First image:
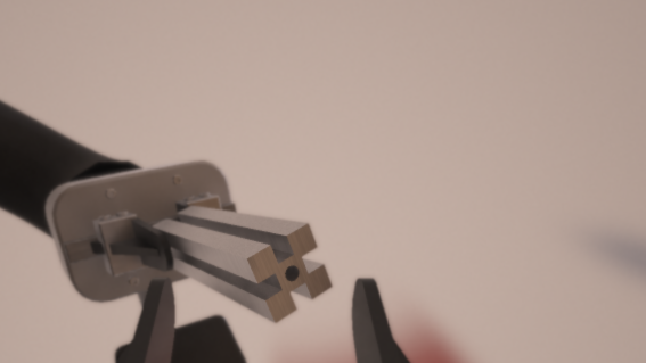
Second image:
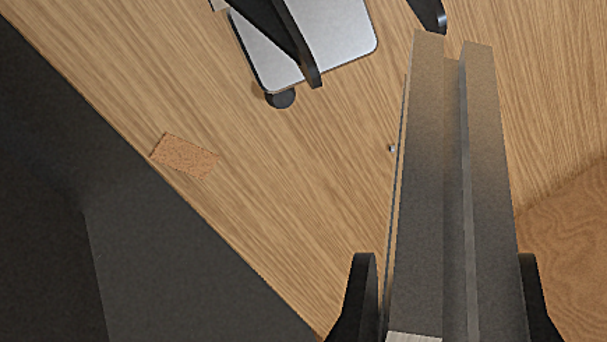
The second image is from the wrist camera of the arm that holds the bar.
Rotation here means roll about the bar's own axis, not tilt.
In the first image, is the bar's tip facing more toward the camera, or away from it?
Toward

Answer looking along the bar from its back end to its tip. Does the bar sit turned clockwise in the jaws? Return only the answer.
Yes
